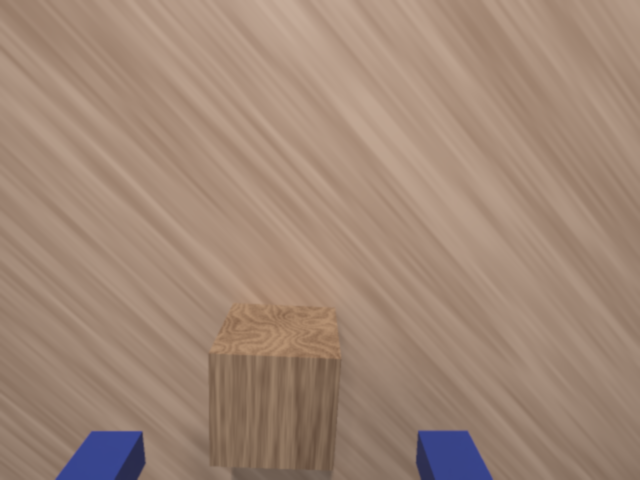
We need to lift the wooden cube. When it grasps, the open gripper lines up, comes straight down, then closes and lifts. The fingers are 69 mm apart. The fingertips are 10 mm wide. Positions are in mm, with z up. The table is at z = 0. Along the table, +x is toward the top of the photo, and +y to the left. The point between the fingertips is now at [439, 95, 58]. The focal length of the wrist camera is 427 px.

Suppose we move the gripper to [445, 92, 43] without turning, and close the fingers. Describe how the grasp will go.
The fingers miss it, and close on air.

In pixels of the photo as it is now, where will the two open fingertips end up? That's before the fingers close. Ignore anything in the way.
[174, 388] and [416, 388]

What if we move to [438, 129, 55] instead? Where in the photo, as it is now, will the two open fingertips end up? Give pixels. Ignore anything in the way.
[20, 439] and [285, 439]

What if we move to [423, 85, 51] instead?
[199, 474] and [444, 474]

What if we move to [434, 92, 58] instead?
[161, 461] and [428, 461]

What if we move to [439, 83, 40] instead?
[211, 401] and [443, 401]

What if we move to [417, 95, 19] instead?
[193, 419] and [387, 419]
